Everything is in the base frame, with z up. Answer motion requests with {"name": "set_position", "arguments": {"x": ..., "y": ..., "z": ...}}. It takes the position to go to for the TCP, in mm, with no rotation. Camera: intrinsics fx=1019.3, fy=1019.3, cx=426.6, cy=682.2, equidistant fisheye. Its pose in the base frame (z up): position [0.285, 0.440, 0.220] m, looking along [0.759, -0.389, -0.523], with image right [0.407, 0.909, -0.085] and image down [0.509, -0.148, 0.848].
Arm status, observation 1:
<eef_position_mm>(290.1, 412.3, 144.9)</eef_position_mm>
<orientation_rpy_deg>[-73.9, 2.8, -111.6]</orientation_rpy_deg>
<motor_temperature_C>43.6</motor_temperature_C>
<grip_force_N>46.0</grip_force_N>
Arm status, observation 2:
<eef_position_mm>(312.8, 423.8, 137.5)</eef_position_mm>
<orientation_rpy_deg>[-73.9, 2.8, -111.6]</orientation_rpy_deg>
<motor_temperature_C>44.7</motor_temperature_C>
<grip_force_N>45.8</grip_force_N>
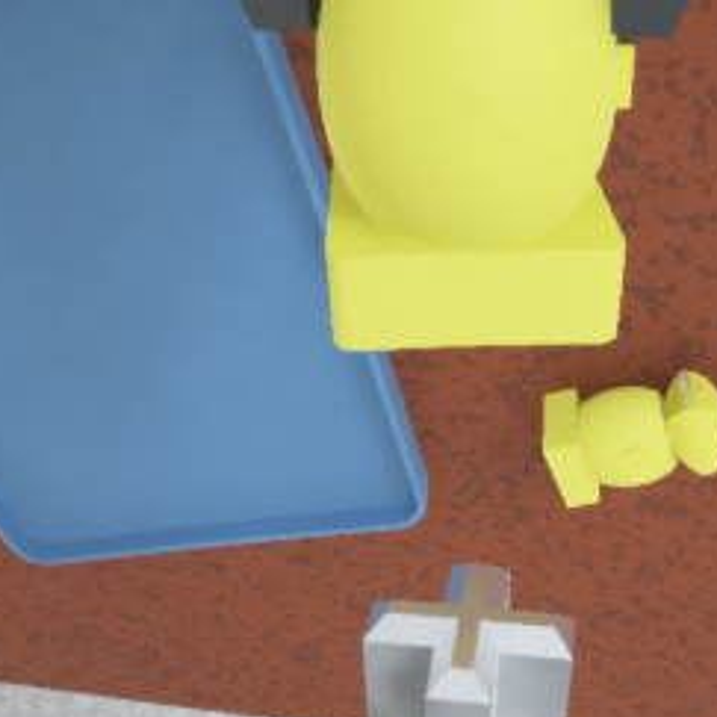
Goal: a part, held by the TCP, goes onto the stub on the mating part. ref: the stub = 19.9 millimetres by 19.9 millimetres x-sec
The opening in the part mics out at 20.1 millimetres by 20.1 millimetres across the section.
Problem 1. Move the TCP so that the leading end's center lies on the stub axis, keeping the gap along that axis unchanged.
{"name": "set_position", "arguments": {"x": 309.7, "y": 426.9, "z": 152.3}}
